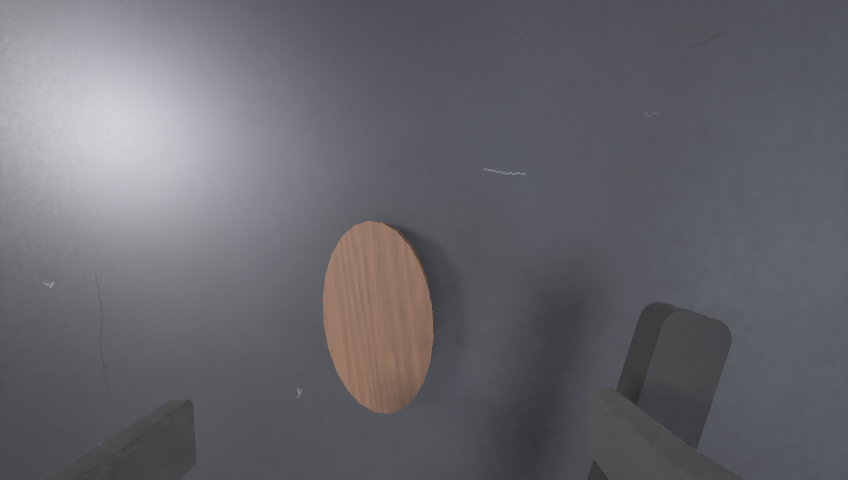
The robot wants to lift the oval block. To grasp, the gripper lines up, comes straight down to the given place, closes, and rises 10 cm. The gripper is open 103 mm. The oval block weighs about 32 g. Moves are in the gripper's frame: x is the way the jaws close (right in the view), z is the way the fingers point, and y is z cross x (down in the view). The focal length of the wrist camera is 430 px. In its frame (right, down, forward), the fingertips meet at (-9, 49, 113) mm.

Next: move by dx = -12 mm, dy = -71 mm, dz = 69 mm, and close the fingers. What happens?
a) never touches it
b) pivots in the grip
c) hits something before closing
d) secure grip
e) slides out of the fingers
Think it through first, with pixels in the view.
Open fingertips: (246, 184) and (494, 177)
Their height above the table: 13 mm
Way in: clear.
Between the pads: nothing. They close 8 mm to the side of it.
Answer: a

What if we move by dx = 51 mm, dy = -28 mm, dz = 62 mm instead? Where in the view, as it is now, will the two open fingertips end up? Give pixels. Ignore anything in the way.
(400, 287) and (656, 280)

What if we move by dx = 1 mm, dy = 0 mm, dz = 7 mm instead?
(211, 421) and (583, 411)
